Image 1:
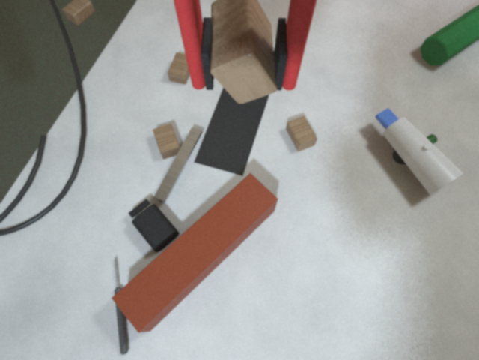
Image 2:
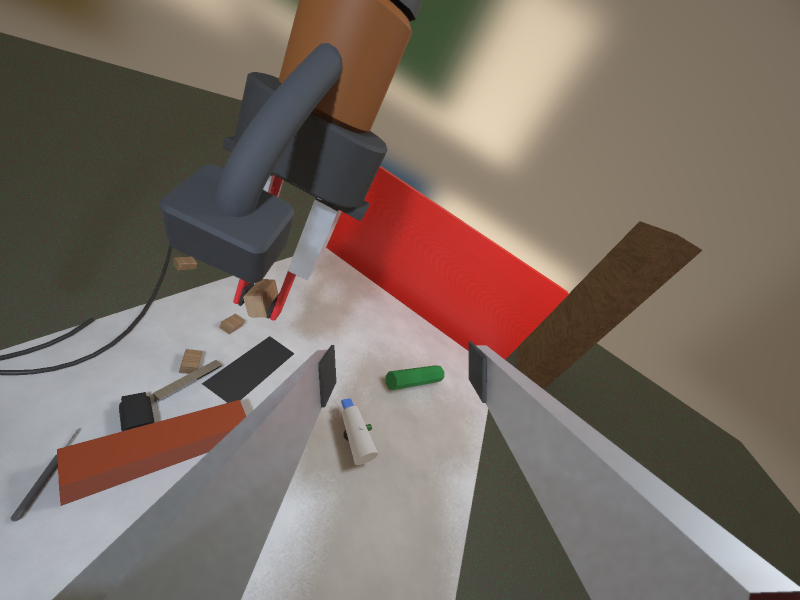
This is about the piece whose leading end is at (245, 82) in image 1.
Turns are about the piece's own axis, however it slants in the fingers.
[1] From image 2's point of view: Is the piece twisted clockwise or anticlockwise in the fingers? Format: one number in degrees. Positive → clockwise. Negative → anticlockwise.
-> -28

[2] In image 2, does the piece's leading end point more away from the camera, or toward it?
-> Toward

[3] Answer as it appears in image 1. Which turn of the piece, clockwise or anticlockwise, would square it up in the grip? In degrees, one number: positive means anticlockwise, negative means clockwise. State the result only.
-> -28
